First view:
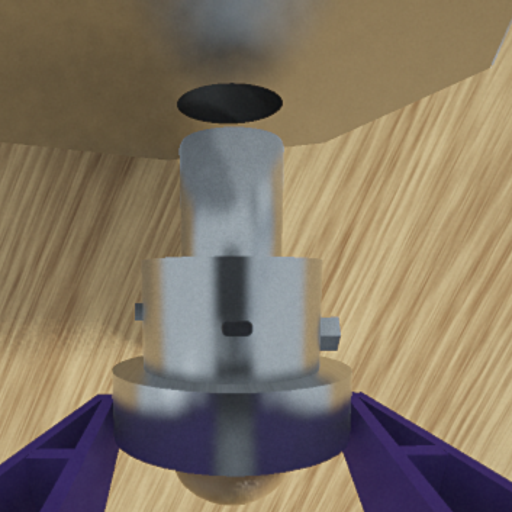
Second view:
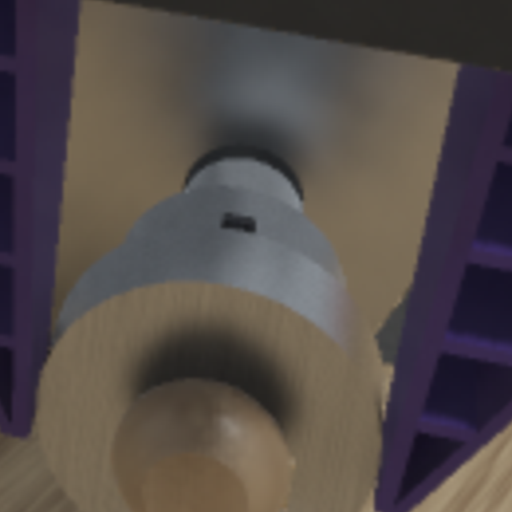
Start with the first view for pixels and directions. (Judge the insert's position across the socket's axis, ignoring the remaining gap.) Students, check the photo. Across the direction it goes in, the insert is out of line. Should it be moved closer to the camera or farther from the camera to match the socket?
Farther

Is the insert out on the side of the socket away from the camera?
No

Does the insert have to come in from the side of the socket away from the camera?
No
